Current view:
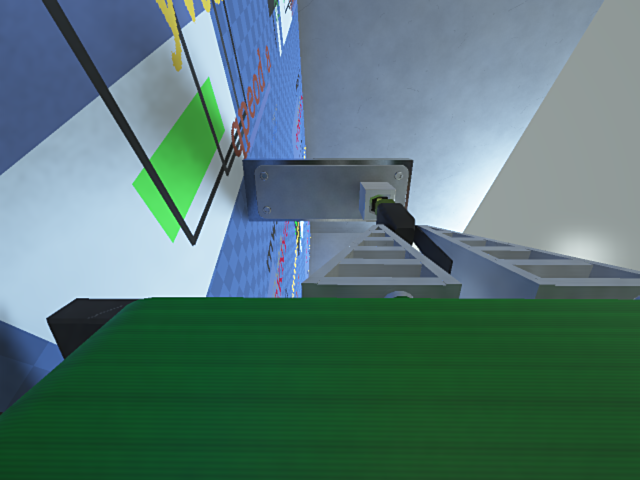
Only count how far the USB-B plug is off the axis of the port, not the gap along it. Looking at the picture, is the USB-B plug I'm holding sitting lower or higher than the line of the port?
higher
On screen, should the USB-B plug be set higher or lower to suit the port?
lower
